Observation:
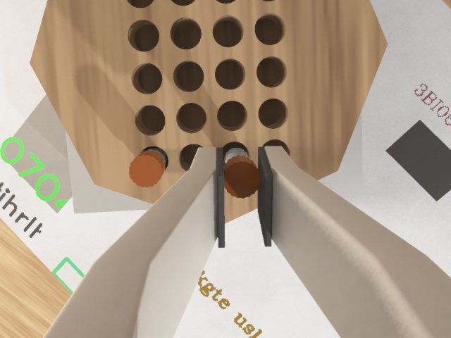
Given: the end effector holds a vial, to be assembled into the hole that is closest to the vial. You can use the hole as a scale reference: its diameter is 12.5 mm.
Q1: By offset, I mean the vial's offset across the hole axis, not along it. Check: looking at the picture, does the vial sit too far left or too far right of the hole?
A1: Too far right
